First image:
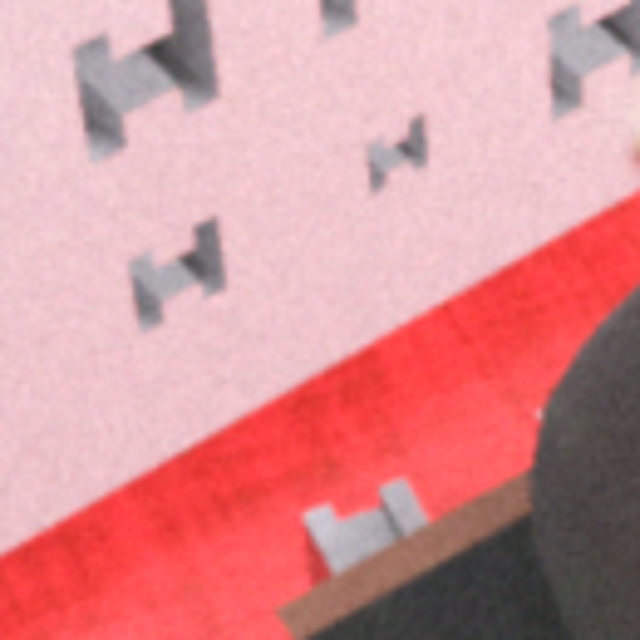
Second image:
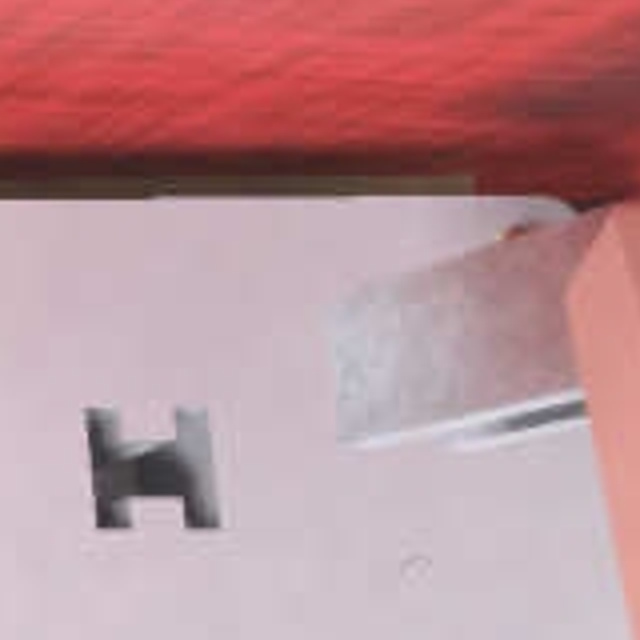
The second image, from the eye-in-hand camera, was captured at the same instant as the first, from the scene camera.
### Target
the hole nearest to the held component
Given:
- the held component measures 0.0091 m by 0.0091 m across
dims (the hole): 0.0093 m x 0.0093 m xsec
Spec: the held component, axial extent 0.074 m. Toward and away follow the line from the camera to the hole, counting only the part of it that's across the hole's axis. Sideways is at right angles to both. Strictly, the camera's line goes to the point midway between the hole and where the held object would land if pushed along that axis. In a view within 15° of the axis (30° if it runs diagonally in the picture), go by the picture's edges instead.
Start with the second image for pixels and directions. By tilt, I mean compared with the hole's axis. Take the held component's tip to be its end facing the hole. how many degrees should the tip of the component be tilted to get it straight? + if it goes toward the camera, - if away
-13°

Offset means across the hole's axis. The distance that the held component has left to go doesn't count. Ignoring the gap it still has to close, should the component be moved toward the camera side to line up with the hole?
Yes
